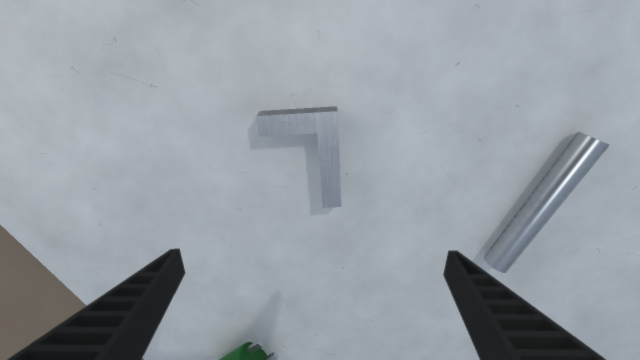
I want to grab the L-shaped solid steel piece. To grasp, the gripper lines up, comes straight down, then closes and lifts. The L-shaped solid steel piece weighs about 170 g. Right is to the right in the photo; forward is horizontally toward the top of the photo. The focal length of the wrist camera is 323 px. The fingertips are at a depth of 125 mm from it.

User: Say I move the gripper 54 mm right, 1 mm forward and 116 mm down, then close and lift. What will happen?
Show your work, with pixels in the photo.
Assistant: Open fingertips: (322, 152) and (467, 152)
Their height above the table: 8 mm
Way in: a finger hits the L-shaped solid steel piece at (322, 147).
Answer: A finger hits the L-shaped solid steel piece on the way in.

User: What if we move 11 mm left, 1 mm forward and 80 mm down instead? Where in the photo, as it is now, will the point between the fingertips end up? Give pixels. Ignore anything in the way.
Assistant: (299, 172)

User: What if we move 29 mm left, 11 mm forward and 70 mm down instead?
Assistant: (266, 163)
